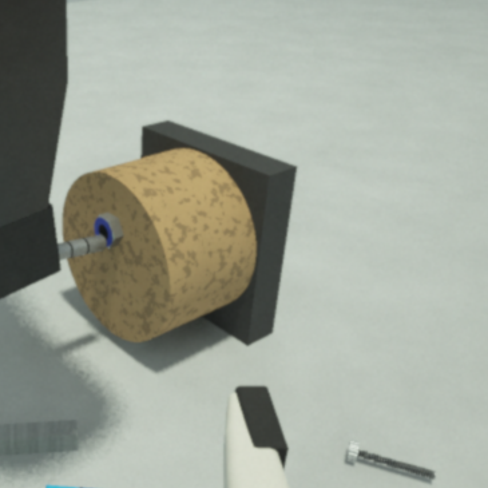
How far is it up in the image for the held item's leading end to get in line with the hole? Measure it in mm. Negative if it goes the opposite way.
3.8

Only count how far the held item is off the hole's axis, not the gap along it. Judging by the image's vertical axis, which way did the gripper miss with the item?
Down

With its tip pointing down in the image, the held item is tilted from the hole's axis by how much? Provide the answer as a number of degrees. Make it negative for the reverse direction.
6

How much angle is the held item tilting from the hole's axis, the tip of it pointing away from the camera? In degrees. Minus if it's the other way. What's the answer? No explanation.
4

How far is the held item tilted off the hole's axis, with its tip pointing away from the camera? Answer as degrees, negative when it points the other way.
4
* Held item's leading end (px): (103, 242)
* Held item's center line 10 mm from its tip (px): (82, 246)
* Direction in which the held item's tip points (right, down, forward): [0.81, -0.14, 0.58]
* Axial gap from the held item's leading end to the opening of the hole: 2.2 mm
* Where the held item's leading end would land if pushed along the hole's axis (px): (107, 240)
